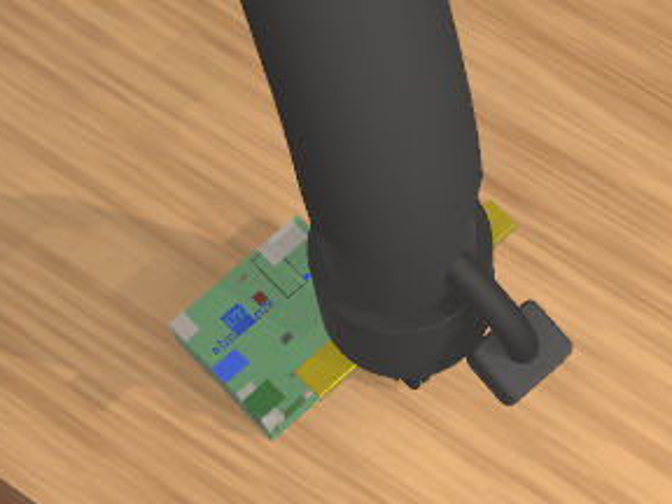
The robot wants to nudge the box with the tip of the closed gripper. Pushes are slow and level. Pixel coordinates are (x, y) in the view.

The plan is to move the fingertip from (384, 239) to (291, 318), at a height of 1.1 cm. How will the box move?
It slides along with almost no turn.
